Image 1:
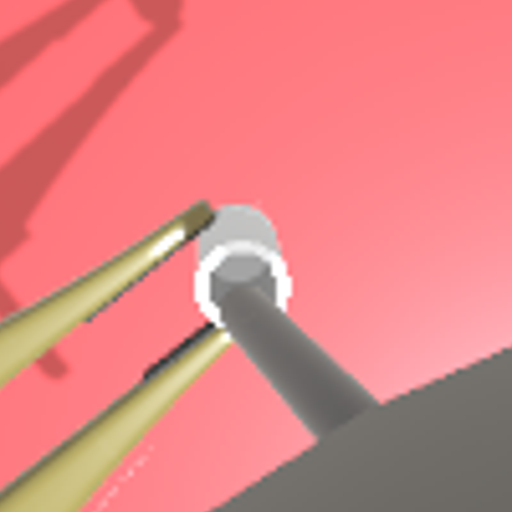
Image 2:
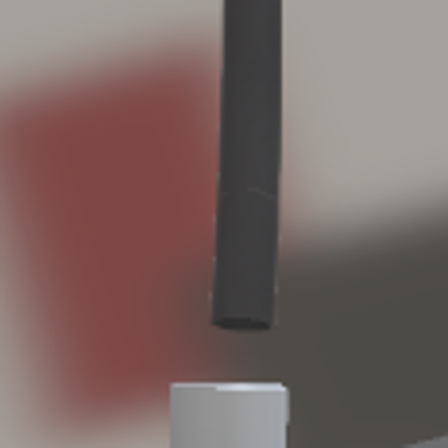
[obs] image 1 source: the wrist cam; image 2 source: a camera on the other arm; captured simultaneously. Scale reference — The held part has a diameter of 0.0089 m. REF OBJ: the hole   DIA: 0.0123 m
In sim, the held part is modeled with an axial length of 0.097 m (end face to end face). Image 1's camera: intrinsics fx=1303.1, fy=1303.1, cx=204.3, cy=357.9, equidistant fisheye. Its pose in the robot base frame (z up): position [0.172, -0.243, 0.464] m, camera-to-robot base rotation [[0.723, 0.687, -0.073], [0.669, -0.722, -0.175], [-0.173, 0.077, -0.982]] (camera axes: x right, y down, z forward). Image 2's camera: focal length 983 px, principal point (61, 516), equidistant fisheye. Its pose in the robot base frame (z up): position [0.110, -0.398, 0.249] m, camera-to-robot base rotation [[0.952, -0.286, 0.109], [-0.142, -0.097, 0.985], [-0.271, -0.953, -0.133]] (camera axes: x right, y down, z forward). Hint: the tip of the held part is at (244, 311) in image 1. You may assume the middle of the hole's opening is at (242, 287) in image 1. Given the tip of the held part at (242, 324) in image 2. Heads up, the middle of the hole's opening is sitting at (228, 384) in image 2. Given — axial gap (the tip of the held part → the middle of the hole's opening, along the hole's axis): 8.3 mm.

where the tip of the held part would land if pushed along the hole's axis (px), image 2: (242, 385)
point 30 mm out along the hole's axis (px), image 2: (227, 170)
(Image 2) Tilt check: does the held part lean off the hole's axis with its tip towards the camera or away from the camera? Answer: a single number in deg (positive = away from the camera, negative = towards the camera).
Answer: -9.4
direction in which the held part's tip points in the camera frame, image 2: [-0.08, 1.00, -0.02]
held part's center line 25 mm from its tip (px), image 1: (278, 347)
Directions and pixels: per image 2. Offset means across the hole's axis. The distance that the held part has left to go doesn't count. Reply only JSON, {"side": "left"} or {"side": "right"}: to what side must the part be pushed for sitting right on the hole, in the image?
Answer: {"side": "left"}
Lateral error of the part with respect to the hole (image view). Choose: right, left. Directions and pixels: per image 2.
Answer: Right
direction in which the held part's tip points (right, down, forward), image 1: [-0.17, -0.25, 0.95]
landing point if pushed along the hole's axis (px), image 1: (243, 299)
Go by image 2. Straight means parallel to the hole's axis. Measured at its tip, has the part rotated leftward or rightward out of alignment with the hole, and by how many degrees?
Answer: Leftward, 2.9°
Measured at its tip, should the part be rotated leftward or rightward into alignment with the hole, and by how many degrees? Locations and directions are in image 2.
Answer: Rightward, 2.9°
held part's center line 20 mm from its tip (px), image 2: (248, 188)
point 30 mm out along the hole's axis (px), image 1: (248, 334)
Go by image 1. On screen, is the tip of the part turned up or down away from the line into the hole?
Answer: down
